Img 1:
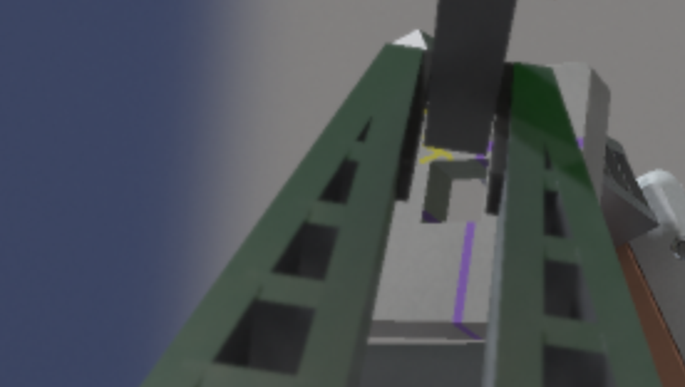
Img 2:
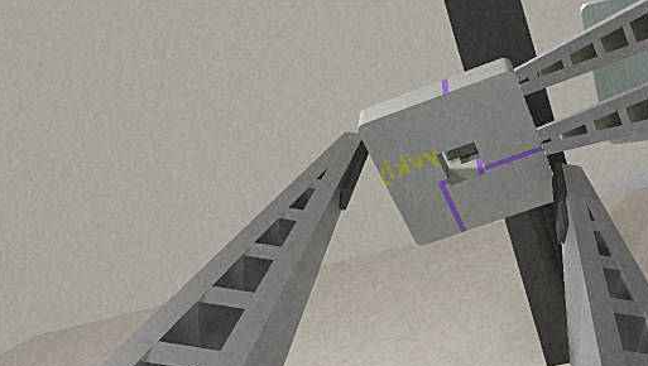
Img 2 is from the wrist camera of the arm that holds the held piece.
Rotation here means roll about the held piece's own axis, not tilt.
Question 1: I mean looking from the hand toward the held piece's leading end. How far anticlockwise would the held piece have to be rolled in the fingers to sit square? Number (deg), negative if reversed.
-28

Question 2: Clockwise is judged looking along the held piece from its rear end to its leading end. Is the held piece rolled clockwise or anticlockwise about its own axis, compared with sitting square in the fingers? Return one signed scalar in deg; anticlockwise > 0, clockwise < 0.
28
